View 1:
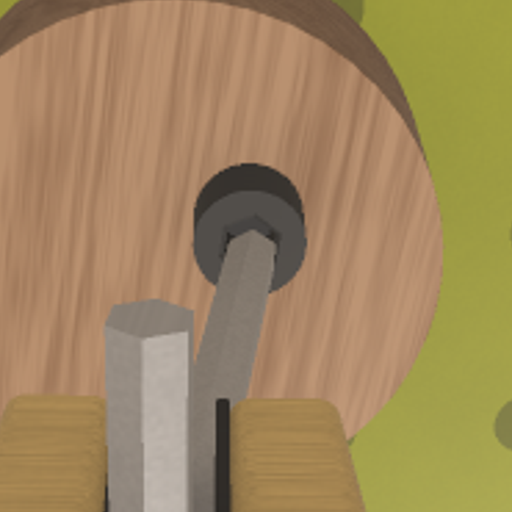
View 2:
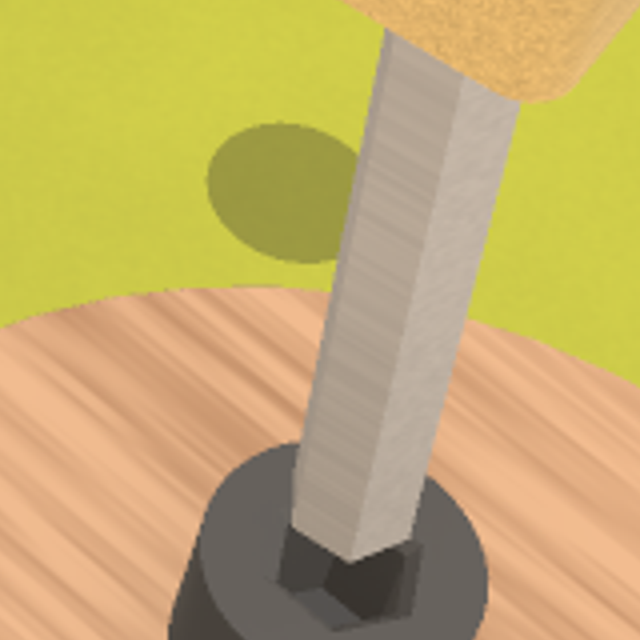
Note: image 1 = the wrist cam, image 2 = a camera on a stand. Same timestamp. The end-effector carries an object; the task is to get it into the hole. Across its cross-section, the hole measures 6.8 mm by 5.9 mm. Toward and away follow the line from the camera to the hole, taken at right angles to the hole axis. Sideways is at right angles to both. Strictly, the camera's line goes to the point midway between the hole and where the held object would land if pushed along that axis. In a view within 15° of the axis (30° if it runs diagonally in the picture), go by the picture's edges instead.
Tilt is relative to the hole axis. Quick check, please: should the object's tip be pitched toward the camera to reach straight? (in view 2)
Yes
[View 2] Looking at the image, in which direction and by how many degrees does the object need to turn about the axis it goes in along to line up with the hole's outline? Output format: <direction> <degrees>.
clockwise 7.5
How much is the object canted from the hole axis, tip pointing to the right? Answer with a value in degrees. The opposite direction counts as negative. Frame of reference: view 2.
4.1
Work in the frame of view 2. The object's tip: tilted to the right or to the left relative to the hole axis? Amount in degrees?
4.1° right
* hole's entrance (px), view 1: [249, 245]
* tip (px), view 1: [252, 253]
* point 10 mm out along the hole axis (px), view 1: [251, 281]
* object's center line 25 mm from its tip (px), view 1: [230, 342]
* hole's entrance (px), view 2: [344, 561]
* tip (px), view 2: [350, 507]
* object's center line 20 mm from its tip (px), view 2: [402, 283]
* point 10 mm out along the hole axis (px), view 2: [389, 446]
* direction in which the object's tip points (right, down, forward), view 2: [0.02, 0.60, 0.80]
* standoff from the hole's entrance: 3.8 mm
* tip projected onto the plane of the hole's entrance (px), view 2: [333, 550]
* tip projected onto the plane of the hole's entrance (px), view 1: [251, 239]
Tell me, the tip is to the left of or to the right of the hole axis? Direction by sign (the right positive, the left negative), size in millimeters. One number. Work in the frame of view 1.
0.2
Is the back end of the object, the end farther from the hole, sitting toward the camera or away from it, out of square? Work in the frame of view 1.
Toward the camera
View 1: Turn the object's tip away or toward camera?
toward
